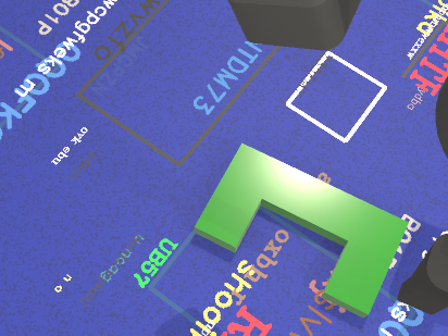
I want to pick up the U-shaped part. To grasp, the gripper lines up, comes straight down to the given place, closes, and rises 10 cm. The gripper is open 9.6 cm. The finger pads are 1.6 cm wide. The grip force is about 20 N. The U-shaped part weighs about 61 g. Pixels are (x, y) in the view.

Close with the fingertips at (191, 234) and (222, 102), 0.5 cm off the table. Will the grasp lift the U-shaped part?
No
